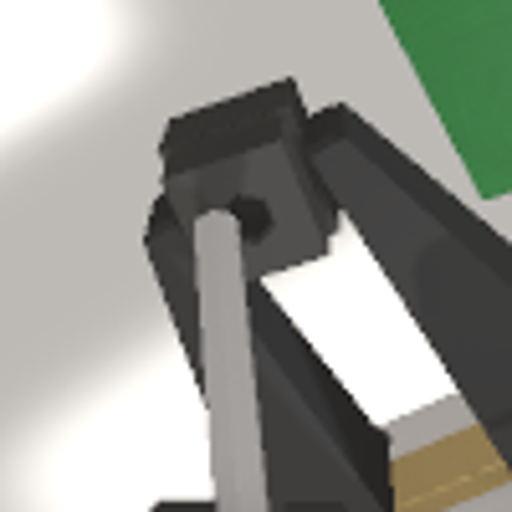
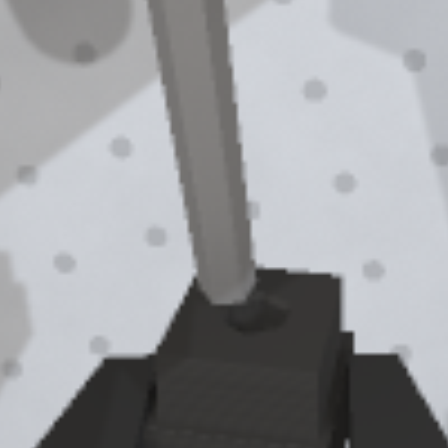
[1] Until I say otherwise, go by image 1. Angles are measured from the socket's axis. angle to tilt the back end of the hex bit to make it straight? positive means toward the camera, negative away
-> +17°

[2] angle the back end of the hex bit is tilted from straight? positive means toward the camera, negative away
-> -17°

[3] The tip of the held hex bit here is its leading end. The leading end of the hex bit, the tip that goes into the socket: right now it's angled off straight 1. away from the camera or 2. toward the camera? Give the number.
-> 2

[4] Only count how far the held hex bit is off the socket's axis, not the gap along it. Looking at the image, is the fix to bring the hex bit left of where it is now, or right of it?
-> The fix is to bring it right.

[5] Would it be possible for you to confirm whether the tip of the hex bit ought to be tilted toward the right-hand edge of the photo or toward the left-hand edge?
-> It ought to be tilted toward the right-hand edge.

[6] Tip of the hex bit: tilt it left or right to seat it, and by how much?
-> Right by 13°

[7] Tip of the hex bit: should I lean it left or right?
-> Right.

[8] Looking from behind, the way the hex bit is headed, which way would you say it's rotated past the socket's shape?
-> Clockwise.

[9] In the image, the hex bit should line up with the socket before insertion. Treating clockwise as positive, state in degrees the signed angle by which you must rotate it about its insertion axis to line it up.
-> -15°
